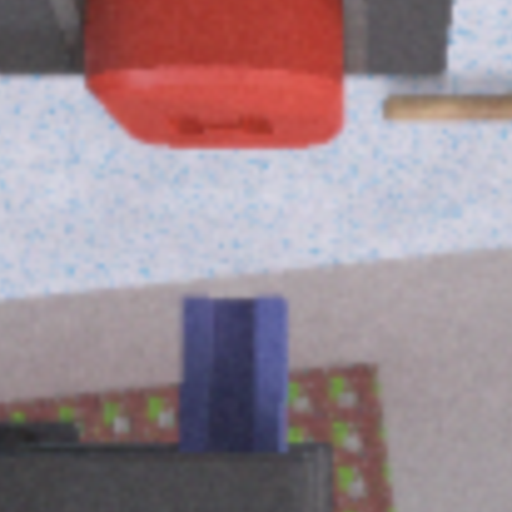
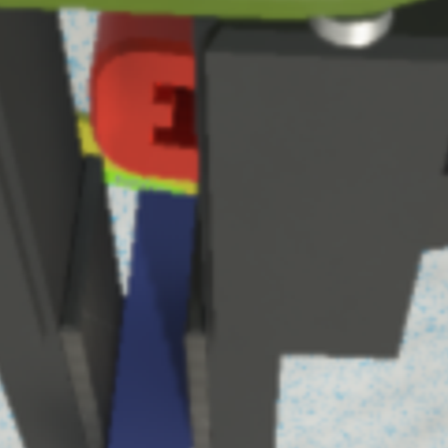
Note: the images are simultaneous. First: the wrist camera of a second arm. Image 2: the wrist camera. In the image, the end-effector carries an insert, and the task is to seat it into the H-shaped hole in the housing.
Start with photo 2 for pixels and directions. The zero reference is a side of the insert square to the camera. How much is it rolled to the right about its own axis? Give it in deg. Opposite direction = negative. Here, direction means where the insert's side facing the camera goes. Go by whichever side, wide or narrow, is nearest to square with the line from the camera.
-2
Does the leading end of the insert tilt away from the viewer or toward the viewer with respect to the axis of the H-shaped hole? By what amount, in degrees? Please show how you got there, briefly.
If it were straight, the insert would be seen about 46° from end-on
It's seen about 46° from end-on
Its tail end leans 46 - 46 = 0°
Answer: 0°
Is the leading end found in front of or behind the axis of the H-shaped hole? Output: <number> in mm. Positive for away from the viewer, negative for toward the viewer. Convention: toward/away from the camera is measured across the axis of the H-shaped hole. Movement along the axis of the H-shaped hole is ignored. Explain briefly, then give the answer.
Photo 2: leading end at (173, 219), H-shaped hole at (188, 119)
Photo 1: leading end at (236, 299), H-shaped hole at (220, 128)
Let g be the gap along the axis, d the offset away from photo 2's camera, and s the offset to the right in photo 2
s ≈ -0.8 mm
In photo 2 it looks 12.2 mm out along the axis: 0.65 g + 0.76 d = 12.2
In photo 1 it looks 16.4 mm out along the axis: 0.98 g - 0.01 d - 0.18 s = 16.4
Solving: g = 16.6 mm, d = 1.8 mm
Answer: 1.8
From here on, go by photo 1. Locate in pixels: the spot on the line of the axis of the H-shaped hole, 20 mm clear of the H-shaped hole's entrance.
(216, 334)
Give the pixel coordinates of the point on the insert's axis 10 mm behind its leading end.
(235, 404)
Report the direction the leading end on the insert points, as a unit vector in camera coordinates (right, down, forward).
[0.00, -0.99, 0.15]
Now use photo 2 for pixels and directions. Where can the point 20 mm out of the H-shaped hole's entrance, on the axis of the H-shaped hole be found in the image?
(178, 229)
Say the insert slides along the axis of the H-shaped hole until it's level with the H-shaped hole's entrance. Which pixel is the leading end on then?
(181, 128)
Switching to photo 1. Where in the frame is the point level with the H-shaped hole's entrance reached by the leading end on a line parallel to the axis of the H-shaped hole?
(239, 129)
